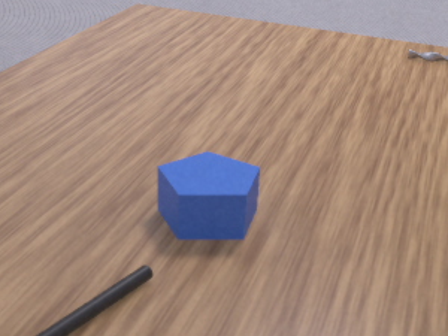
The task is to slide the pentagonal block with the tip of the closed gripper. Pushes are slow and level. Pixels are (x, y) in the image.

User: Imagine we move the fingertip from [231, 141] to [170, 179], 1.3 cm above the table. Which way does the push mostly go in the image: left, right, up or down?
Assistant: left

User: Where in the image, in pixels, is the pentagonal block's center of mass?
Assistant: [209, 196]

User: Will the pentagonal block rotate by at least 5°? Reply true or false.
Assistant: true
